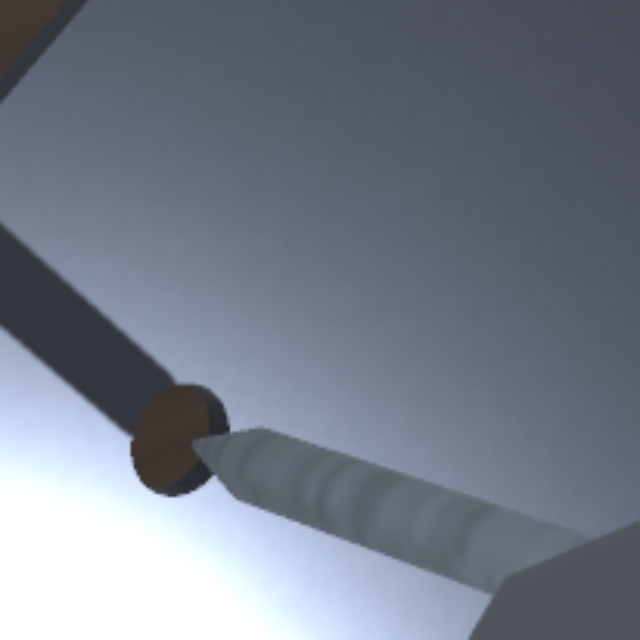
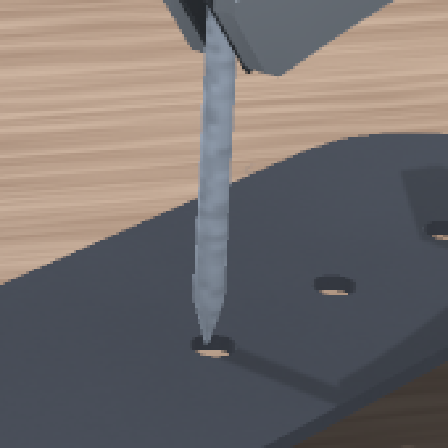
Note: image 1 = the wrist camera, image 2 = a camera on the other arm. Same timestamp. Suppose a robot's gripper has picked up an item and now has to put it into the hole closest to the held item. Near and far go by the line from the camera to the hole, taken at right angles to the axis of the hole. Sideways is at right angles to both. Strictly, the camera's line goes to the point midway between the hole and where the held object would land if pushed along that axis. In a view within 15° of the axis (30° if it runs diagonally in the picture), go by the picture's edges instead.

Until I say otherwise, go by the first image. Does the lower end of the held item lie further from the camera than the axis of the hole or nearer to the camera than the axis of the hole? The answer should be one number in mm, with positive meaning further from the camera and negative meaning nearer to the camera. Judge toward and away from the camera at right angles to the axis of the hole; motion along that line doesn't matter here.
0.7

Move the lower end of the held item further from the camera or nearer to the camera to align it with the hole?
Nearer

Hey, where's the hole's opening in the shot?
x=180, y=439

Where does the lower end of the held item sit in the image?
x=196, y=444

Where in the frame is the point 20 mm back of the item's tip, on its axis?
x=499, y=551

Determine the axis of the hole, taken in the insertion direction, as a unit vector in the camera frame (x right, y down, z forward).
[-0.67, -0.01, 0.74]

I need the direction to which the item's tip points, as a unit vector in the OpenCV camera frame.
[-0.67, -0.01, 0.74]

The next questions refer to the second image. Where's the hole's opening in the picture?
x=213, y=345

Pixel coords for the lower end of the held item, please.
x=206, y=342

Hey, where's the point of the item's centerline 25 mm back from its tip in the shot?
x=218, y=91

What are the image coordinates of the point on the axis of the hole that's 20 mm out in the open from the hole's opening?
x=223, y=145

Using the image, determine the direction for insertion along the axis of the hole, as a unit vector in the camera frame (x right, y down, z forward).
[-0.03, 0.98, 0.22]

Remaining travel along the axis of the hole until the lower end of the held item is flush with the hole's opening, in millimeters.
0.2 mm

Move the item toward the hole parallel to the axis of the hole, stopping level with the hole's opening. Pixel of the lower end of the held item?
x=206, y=344

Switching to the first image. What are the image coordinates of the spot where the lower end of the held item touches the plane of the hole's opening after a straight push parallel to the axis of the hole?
x=194, y=443
